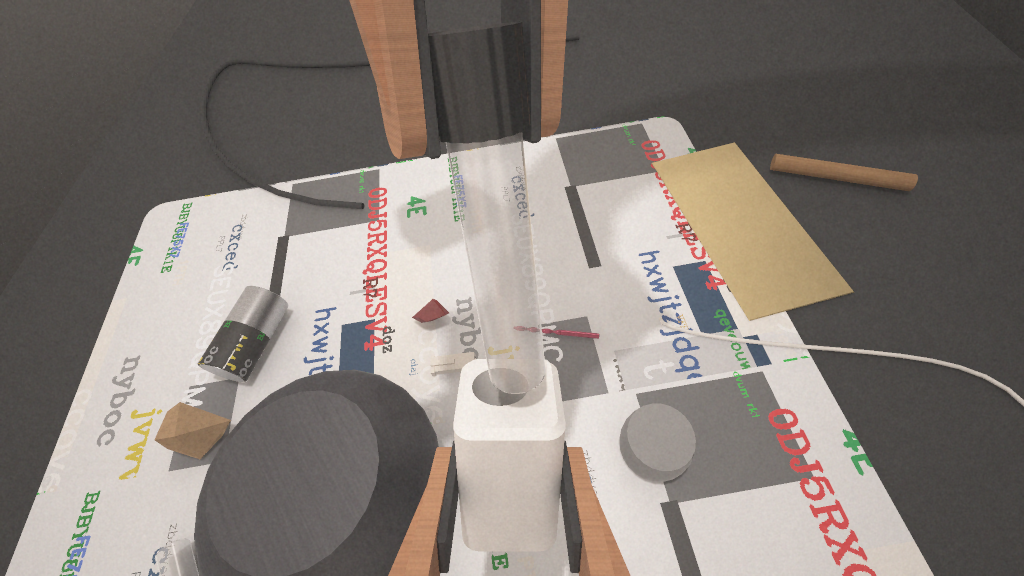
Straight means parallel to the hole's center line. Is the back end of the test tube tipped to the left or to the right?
left
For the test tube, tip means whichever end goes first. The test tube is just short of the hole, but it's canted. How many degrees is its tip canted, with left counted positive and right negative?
-7°
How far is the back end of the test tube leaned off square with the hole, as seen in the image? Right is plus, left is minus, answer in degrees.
-7°
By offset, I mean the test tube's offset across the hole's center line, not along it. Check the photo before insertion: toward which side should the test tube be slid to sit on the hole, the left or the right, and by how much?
The left, 4.2 mm
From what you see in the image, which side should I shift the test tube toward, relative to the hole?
The left
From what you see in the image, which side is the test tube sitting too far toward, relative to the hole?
The right
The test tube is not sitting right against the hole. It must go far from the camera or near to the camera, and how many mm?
Far from the camera, by 4.3 mm.
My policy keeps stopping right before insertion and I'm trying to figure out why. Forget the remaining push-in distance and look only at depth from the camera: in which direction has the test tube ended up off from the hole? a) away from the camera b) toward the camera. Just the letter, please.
b
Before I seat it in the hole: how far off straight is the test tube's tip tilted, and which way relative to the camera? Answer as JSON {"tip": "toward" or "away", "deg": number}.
{"tip": "away", "deg": 4}
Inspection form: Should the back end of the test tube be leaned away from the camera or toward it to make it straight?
The back end should be leaned 4° away from the camera.
